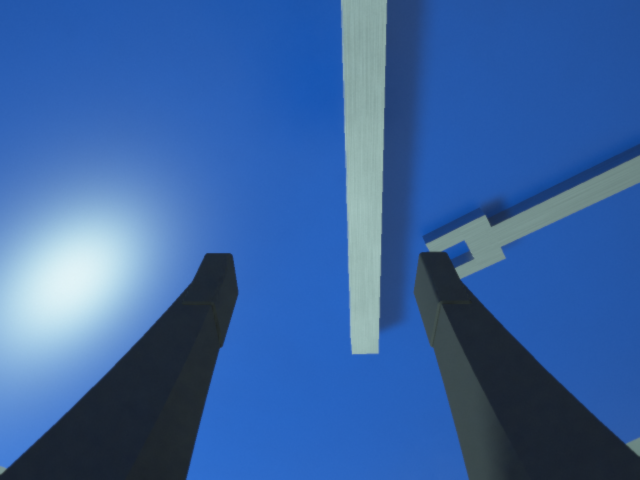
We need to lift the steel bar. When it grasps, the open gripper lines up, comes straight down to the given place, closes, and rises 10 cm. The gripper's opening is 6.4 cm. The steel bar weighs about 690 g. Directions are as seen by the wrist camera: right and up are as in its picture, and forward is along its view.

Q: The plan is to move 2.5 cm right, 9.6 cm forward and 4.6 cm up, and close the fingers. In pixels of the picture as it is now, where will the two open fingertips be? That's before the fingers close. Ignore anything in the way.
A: [311, 185] and [417, 184]

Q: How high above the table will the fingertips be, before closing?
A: 0.6 cm

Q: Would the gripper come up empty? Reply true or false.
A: false

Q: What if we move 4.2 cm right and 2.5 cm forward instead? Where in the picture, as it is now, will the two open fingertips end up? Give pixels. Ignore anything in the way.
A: [349, 269] and [502, 268]

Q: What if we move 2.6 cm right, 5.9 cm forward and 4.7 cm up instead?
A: [311, 172] and [437, 171]
